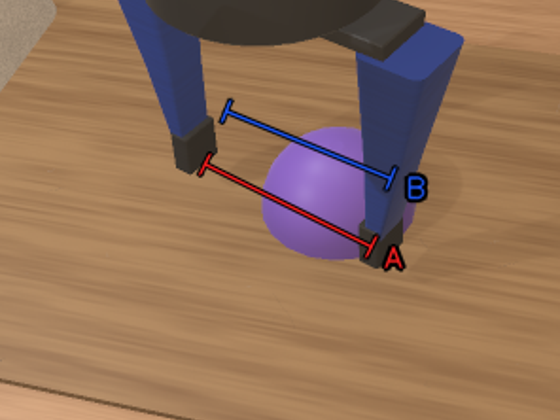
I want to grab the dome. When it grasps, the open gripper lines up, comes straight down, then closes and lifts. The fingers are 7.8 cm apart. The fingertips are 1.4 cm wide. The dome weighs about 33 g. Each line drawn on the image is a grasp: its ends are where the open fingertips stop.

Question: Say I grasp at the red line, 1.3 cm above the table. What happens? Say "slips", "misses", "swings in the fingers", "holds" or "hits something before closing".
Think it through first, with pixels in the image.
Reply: Open fingertips: [205, 164] and [371, 246]
Way in: clear.
The fingers overlap it by 1.2 cm from their tips.
They meet a corner or a slope.
That's too steep for friction to hold.
Answer: slips
